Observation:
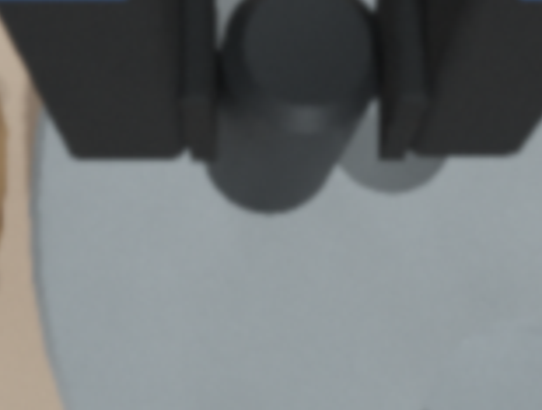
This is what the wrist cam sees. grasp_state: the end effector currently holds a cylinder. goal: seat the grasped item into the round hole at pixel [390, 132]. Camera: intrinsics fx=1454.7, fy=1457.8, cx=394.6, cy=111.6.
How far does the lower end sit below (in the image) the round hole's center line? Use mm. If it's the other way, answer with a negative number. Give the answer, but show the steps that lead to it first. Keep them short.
Lower end at [267, 153], round hole at [390, 132]
Gap along the axis ≈ 10.7 mm
Pushed straight in, it lands at [263, 175]
Its miss has a component of 46.8 px down in the image
Scale that way ≈ 8.29 px/mm
Offset = 46.8 / 8.29 = 5.6 mm
Answer: +5.6
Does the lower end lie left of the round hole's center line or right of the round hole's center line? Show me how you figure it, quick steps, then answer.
Lower end at [267, 153], round hole at [390, 132]
Gap along the axis ≈ 10.7 mm
Pushed straight in, it lands at [263, 175]
Its miss has a component of 126.5 px left
Scale that way ≈ 8.51 px/mm
Offset = 126.5 / 8.51 = 14.9 mm
Answer: Left
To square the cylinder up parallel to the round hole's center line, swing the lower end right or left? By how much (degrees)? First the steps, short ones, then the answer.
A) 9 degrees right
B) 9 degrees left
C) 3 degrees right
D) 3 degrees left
Lower end at [267, 153]
30 mm back along its center line: [297, 73]
If it were straight, that would be at [280, 72]
The difference has a component of 17.3 px right
At about 11.18 px/mm, that's 17.3 / 11.18 = 1.5 mm
Its upper end leans asin(1.5 / 30) = 3° that way, so its lower end points left
Answer: C
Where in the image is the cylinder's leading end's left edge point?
[217, 151]
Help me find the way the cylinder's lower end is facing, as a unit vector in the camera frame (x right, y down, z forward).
[-0.17, 0.26, 0.95]
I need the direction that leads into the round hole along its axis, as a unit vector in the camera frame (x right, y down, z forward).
[-0.12, 0.27, 0.96]
